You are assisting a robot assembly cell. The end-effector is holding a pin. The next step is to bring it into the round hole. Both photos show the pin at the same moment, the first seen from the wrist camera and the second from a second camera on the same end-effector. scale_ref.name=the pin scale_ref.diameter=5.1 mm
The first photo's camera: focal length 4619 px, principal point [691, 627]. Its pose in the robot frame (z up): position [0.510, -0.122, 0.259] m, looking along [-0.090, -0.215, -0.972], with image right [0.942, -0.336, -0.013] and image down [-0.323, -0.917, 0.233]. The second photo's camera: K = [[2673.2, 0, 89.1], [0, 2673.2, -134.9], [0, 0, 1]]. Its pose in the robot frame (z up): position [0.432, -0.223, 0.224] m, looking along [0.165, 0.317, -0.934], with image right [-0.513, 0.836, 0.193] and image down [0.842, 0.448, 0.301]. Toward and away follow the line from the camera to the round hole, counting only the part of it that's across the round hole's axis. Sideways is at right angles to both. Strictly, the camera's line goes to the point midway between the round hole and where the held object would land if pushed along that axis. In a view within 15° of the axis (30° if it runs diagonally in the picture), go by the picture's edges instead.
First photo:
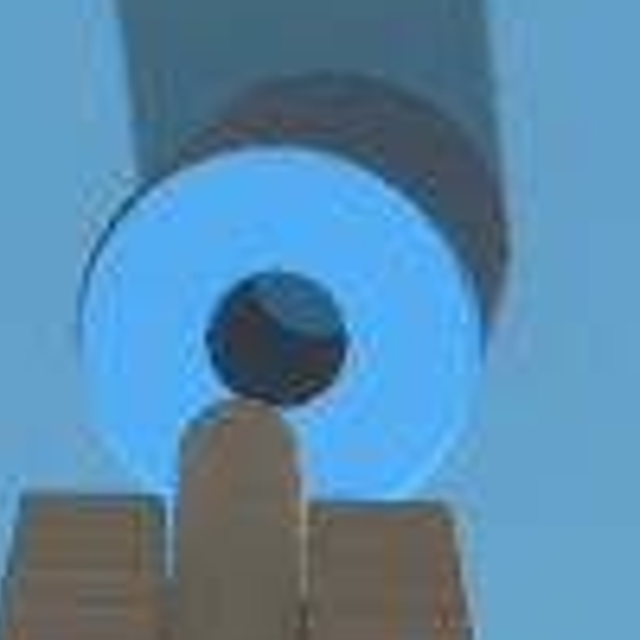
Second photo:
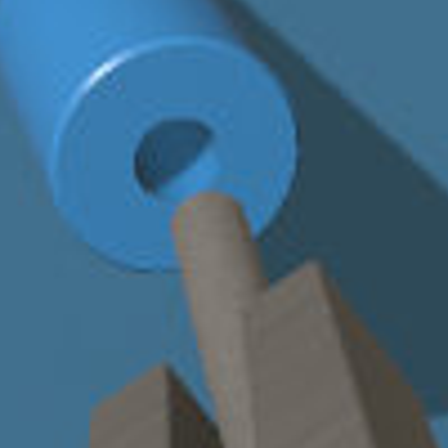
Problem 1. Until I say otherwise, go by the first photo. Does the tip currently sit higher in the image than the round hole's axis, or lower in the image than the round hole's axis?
Lower

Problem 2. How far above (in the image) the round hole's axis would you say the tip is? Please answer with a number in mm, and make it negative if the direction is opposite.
-2.4

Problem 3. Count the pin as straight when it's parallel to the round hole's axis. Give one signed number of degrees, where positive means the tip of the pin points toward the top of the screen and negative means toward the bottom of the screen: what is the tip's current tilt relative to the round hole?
3

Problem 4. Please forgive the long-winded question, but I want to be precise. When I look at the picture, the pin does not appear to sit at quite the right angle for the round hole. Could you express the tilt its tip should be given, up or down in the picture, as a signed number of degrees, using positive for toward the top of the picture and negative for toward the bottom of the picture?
-3°
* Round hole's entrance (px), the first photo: [276, 340]
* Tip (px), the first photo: [238, 456]
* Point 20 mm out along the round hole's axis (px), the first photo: [227, 423]
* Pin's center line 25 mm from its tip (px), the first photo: [233, 626]
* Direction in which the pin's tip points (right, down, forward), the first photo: [-0.09, -0.29, 0.95]
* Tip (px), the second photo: [209, 226]
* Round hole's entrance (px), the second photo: [177, 159]
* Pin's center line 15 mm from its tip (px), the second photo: [239, 338]
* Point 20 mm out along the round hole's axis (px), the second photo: [247, 285]
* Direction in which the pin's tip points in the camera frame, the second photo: [-0.08, -0.32, 0.94]
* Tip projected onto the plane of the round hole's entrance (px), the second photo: [159, 135]
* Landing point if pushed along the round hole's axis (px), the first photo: [274, 391]
